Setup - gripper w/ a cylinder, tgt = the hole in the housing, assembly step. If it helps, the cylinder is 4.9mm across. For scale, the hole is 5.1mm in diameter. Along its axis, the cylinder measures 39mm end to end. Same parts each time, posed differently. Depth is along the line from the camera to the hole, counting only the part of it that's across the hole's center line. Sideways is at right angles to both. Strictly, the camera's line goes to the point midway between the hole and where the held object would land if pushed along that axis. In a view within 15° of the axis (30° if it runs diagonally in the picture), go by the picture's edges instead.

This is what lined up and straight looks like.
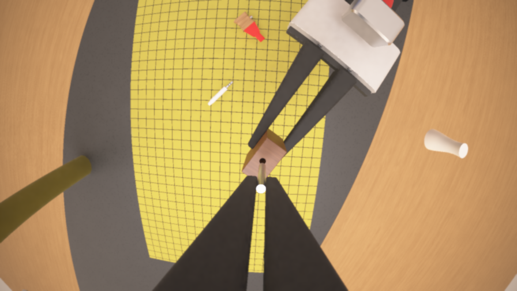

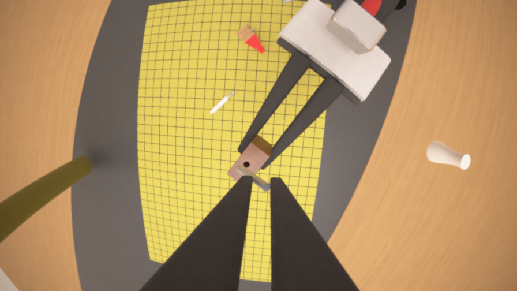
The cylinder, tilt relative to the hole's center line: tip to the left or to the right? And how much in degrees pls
Left, 32°
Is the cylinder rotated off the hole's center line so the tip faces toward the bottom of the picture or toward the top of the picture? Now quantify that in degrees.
Up, 3°

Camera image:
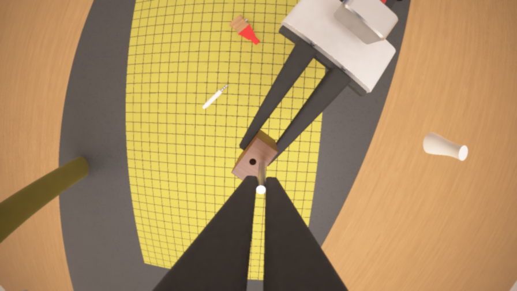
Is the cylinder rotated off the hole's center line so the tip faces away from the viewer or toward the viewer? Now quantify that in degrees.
Toward, 5°

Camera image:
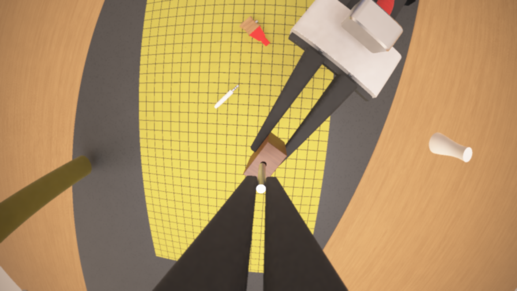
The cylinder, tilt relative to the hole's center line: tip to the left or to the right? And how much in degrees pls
Left, 2°

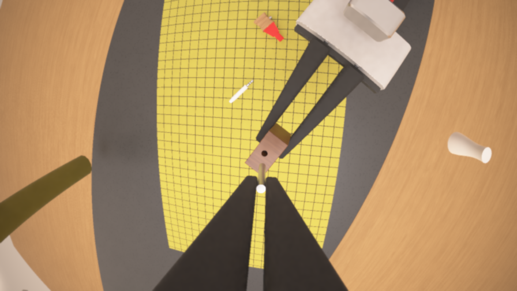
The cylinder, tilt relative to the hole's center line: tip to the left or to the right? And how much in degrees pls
Left, 8°

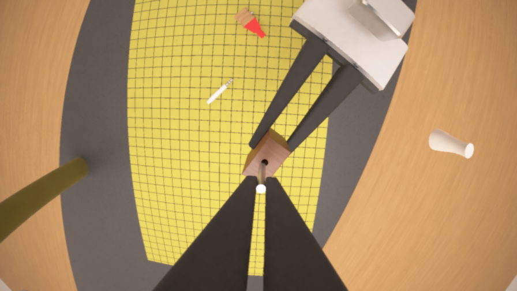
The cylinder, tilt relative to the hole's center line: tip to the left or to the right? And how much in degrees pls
0°
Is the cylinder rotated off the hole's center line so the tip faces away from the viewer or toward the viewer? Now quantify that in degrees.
0°

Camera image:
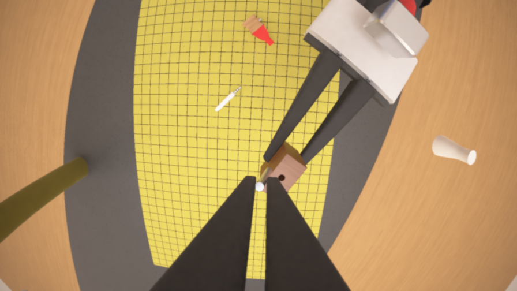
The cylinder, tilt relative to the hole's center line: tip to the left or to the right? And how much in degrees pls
Right, 7°
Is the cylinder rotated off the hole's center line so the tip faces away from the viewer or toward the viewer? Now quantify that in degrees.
Away, 7°

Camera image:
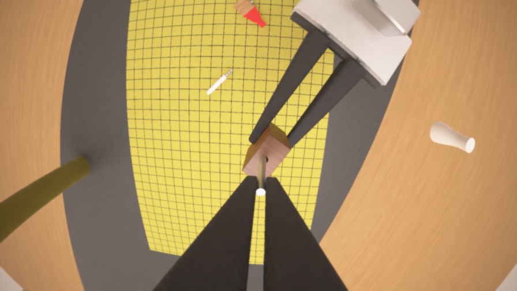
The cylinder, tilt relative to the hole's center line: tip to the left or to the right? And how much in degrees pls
0°
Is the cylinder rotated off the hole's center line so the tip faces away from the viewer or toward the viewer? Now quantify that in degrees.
Toward, 8°
